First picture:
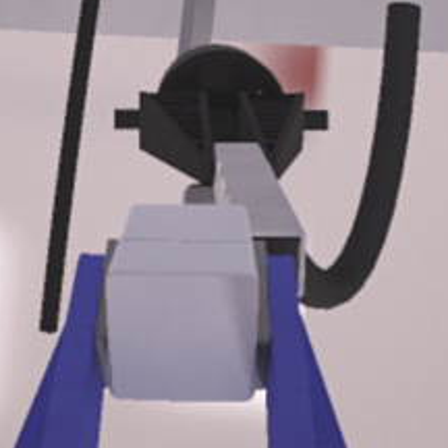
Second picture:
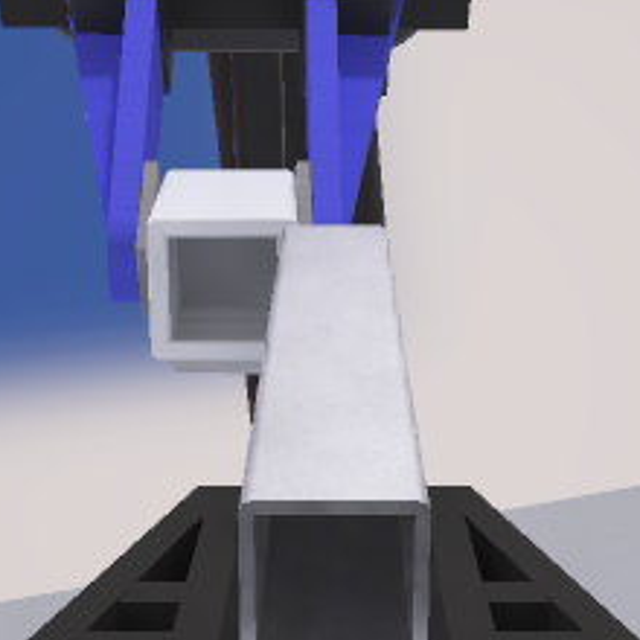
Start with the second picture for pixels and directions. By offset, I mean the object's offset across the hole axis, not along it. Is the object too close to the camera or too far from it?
Too close

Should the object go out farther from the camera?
Yes

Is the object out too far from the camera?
No

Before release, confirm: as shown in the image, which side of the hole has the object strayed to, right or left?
Right

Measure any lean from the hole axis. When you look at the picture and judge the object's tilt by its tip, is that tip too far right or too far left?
The tip is too far right.
